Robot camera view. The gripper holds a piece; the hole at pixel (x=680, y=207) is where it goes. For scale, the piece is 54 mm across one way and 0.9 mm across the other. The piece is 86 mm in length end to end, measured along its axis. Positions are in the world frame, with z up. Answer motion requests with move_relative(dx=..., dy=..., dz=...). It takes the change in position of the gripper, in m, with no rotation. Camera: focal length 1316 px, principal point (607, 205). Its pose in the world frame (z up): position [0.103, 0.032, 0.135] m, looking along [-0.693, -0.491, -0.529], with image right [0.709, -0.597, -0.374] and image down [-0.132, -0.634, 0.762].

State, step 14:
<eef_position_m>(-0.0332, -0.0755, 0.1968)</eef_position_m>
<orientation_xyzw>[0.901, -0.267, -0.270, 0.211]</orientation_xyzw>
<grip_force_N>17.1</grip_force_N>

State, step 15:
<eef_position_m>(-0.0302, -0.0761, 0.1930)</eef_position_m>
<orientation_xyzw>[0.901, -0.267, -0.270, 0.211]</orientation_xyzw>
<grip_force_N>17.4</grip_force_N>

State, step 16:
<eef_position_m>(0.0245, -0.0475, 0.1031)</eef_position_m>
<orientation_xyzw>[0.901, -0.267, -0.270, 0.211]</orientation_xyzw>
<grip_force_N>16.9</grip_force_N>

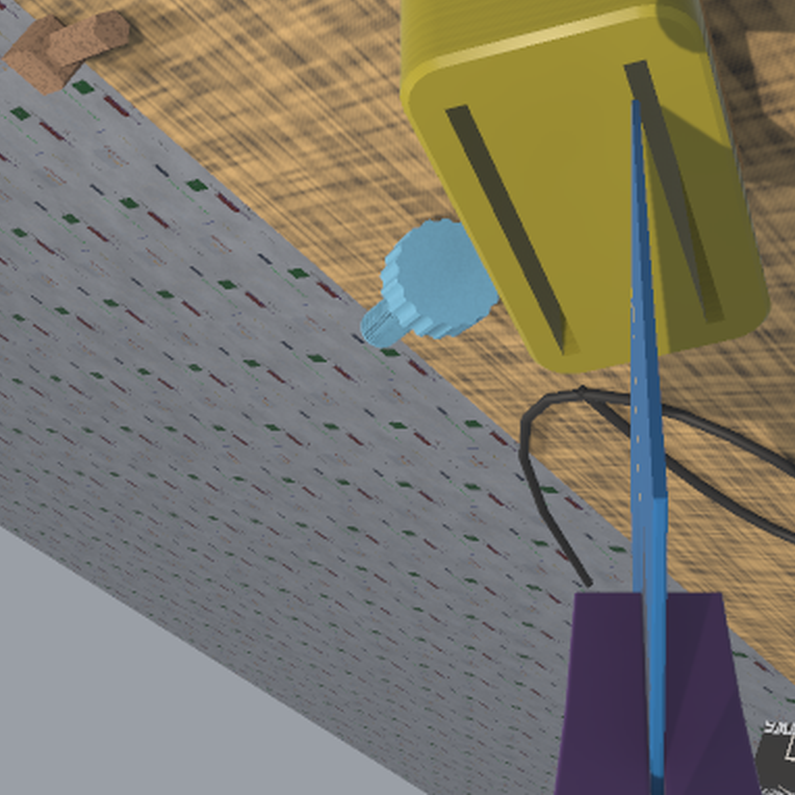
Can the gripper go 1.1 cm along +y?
move_relative(dx=0.0000, dy=0.0110, dz=0.0000)

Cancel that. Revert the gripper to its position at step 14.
move_relative(dx=-0.0577, dy=-0.0280, dz=0.0937)
